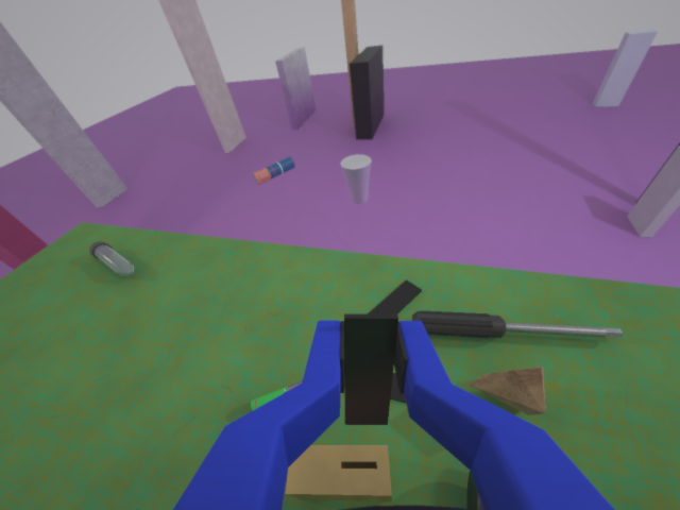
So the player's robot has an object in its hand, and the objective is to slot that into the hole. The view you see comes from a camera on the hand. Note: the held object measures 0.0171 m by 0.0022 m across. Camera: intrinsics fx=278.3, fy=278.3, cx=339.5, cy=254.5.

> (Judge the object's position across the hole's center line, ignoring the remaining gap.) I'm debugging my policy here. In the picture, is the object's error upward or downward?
Upward

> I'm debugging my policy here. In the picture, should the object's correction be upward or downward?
Downward

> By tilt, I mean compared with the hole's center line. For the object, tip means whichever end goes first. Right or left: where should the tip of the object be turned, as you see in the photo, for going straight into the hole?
right

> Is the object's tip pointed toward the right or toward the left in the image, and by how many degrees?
Toward the left, 7°

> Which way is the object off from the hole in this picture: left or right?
right

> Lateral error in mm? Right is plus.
6.9 mm

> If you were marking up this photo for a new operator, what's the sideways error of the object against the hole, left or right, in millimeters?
Right, 6.9 mm

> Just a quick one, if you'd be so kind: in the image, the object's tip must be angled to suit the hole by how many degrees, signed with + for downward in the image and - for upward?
-18°
